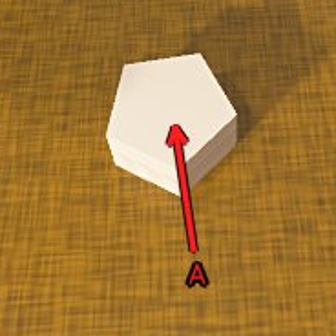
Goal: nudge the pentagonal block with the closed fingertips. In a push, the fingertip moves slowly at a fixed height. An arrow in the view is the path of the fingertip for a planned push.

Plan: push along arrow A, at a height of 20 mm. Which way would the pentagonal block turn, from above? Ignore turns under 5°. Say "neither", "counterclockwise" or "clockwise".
neither
